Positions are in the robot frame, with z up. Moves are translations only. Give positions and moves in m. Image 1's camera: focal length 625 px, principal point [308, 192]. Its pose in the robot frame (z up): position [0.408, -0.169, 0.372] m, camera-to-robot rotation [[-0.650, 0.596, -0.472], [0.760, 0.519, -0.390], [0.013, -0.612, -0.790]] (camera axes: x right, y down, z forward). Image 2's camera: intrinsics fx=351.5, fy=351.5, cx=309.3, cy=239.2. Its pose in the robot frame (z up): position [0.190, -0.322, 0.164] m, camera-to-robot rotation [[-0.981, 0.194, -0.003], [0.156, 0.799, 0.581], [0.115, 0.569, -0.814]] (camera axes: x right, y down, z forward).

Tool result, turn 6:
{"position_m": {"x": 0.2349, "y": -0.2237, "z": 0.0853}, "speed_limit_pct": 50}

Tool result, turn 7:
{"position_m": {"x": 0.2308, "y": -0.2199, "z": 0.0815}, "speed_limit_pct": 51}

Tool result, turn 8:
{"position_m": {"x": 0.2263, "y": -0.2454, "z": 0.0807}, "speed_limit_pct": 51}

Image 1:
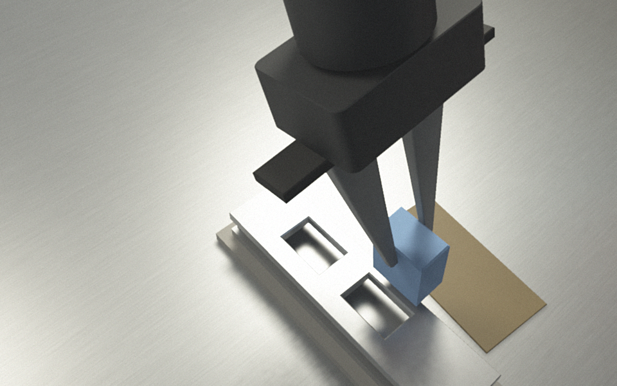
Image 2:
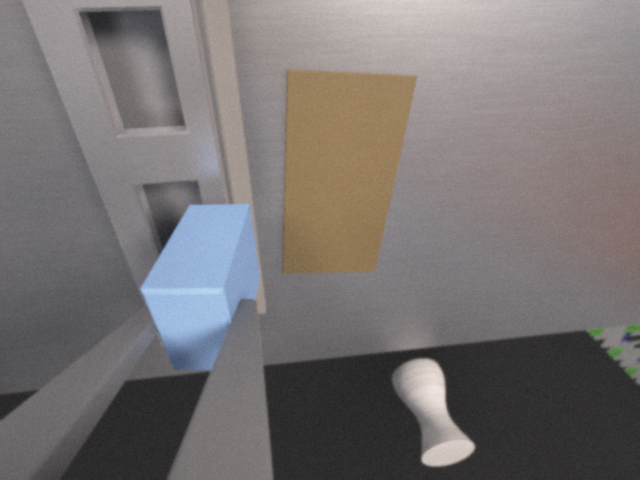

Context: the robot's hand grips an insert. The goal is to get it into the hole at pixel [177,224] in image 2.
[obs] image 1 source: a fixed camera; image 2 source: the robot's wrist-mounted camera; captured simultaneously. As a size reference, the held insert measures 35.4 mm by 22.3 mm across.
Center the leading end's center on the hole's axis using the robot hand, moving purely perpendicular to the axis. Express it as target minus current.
{"x": 0.0212, "y": -0.0051, "z": 0.0000}

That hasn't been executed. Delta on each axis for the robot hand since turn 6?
{"x": -0.0086, "y": -0.0217, "z": -0.0046}

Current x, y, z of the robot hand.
{"x": 0.2263, "y": -0.2454, "z": 0.0807}
